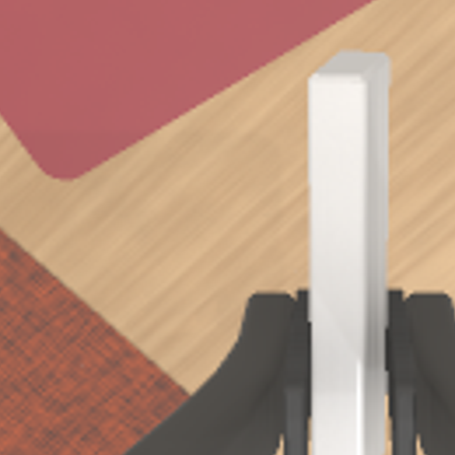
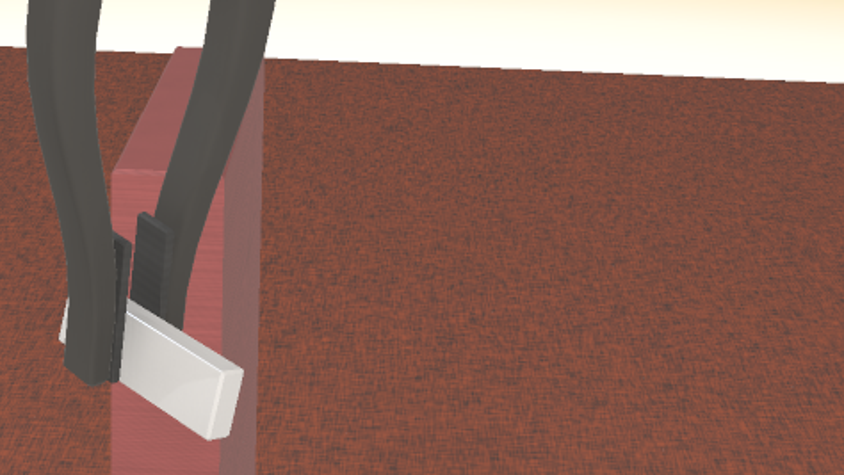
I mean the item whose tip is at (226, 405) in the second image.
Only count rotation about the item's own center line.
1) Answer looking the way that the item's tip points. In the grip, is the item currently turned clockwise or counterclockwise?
counterclockwise

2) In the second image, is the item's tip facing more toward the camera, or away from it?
toward

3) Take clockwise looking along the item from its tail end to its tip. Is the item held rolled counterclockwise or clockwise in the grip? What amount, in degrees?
12° counterclockwise
